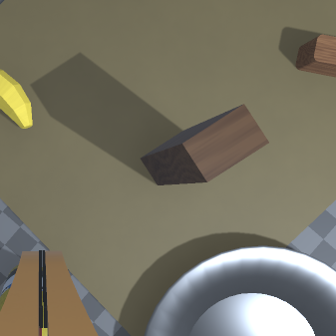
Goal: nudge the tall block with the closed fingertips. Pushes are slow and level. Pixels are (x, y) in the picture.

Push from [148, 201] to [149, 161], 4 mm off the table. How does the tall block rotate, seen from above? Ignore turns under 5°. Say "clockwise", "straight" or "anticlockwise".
clockwise
